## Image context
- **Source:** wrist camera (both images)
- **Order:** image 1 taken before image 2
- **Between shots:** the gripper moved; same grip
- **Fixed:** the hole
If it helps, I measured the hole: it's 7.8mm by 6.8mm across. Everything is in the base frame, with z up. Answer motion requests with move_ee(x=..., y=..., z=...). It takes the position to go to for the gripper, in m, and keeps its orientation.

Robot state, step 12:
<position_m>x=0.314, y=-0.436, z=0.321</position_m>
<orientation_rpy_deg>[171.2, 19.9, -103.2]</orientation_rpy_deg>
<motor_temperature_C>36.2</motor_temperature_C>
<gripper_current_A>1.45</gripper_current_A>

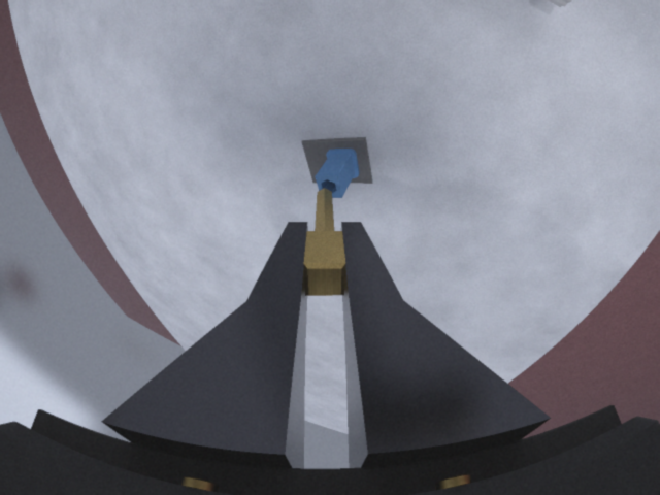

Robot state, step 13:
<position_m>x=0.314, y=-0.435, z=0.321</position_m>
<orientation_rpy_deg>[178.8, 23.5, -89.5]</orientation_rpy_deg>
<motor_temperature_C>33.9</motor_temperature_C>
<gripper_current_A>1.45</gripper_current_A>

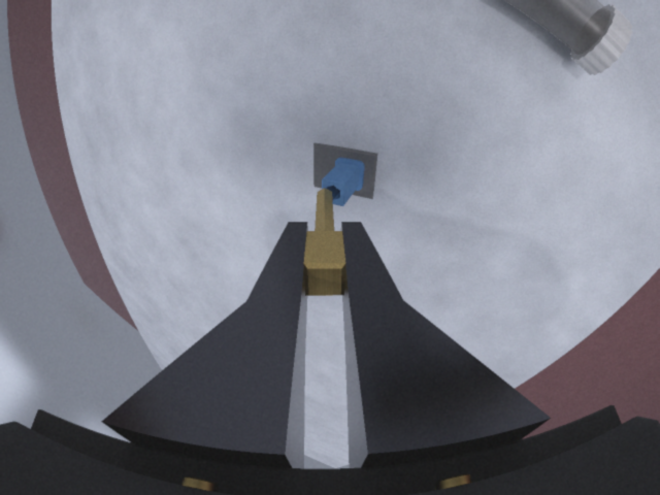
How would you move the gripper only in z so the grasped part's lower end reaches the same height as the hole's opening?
move_ee(x=0.314, y=-0.435, z=0.315)
